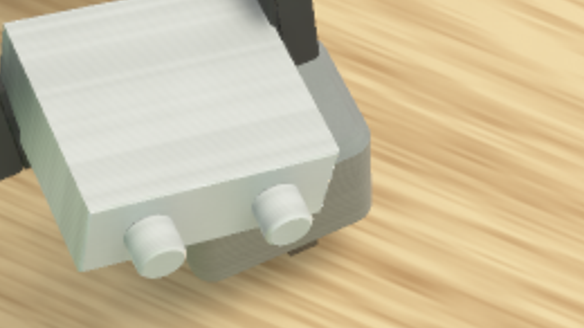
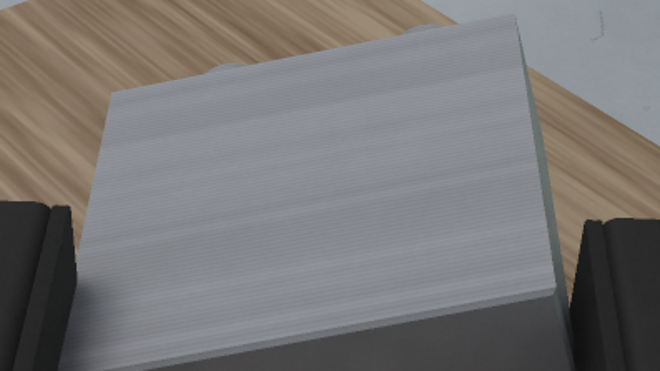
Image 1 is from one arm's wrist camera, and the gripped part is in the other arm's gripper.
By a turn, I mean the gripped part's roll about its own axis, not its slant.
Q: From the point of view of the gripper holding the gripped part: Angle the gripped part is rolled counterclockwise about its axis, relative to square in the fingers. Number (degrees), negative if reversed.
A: 16
